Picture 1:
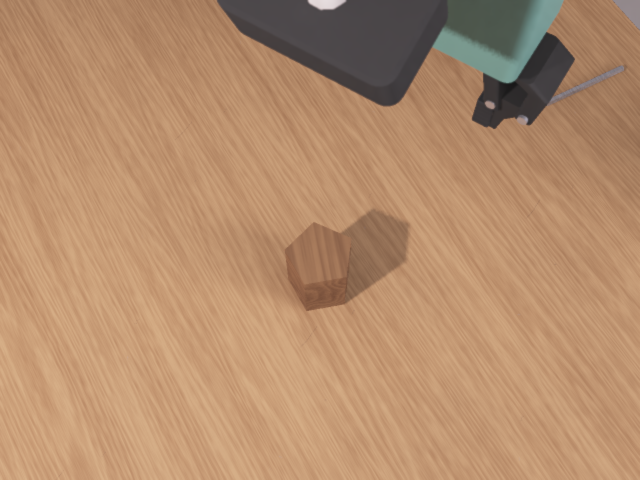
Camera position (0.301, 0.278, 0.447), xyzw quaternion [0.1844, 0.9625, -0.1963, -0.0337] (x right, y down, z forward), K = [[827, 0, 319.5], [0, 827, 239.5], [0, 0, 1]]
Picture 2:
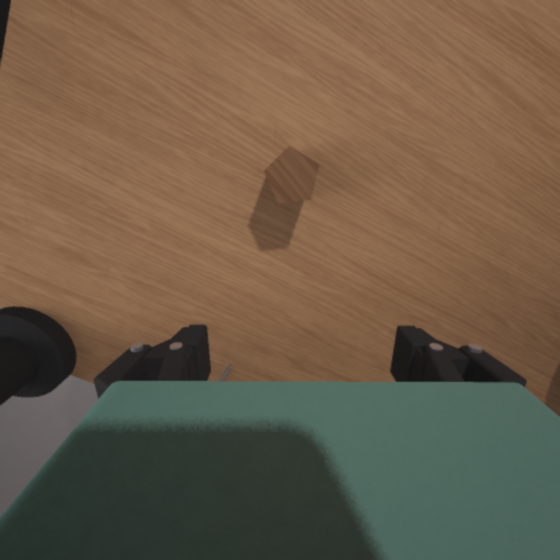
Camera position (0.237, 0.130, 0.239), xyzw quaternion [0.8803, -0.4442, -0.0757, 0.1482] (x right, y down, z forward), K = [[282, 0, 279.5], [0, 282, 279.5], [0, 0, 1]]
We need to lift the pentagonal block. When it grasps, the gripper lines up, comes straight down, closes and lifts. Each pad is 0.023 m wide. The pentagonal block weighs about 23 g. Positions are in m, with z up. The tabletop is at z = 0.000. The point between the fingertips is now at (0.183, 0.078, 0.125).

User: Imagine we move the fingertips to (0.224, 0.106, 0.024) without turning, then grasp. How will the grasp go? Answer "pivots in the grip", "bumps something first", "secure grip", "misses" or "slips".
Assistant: slips

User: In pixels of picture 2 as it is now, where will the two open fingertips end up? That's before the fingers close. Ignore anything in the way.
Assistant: (239, 216) and (354, 217)
